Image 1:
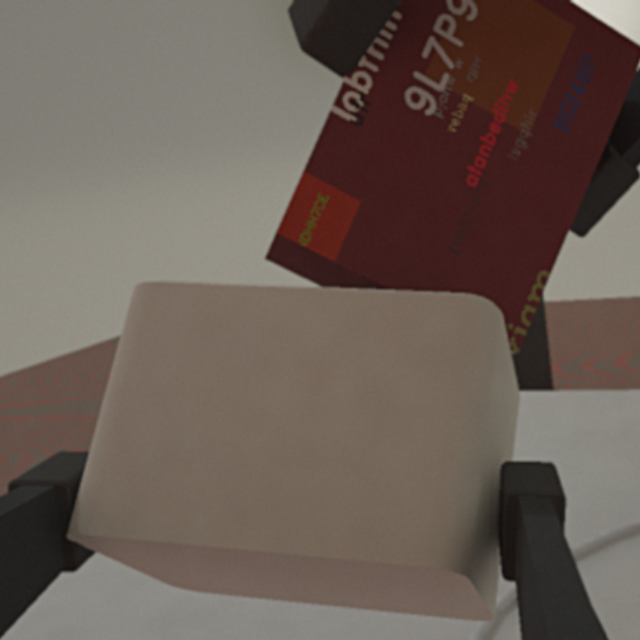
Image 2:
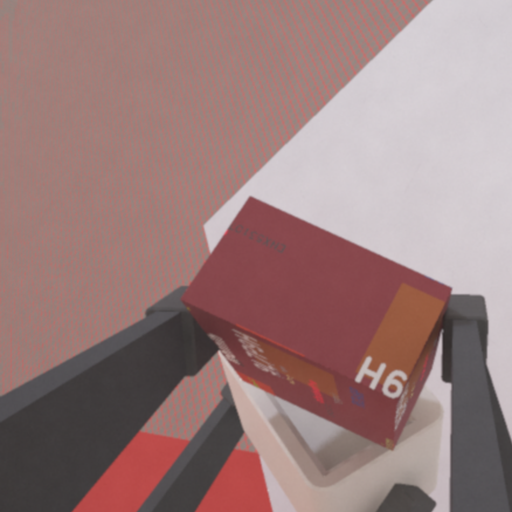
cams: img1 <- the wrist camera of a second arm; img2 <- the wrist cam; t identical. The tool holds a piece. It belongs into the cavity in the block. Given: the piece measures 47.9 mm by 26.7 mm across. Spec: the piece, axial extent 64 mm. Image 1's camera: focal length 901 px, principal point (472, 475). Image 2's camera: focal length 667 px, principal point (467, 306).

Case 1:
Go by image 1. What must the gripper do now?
Swing the piece's tail end 13° left and 16° away from the camera, pivoting on its leading end. Roll it 30° clockwise, as seen from its tail end. Move the piece 5.8 mm left and 0.9 mm toward the camera. Then slide it straight in.
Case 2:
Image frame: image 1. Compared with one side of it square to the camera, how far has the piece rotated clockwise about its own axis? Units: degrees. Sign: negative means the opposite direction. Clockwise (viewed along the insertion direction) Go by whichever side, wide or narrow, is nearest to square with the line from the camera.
-8
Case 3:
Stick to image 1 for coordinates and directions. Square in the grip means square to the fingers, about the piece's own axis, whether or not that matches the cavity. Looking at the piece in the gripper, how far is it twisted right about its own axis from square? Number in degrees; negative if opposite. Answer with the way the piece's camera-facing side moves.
-23
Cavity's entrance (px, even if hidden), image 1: (348, 340)
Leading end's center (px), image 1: (386, 304)
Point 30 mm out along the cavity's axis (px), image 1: (373, 203)
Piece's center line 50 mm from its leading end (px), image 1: (487, 72)
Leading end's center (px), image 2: (339, 374)
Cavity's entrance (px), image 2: (324, 385)
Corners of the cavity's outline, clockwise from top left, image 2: (246, 354), (323, 316), (406, 418), (326, 467)
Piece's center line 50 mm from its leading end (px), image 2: (325, 316)
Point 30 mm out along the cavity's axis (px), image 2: (315, 322)
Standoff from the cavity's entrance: 9.4 mm
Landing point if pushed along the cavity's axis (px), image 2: (341, 393)
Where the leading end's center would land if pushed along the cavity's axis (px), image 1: (379, 348)
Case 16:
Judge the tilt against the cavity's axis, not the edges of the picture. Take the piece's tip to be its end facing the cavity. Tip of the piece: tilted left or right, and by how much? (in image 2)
Right by 2°
